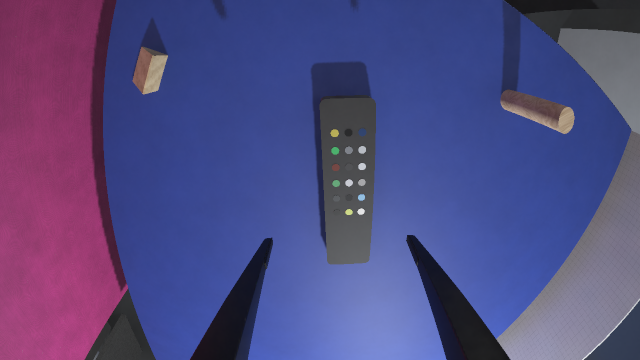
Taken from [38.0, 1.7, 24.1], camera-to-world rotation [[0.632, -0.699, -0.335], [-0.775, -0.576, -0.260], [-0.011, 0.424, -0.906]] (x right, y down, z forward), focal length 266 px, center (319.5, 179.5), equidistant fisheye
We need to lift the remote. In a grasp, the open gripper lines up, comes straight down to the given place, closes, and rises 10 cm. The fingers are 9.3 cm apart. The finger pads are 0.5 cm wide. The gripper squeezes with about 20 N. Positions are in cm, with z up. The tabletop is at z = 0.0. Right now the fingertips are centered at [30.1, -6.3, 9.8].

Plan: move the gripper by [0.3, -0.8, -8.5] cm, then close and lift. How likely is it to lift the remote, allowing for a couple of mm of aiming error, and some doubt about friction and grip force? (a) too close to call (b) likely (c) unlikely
b
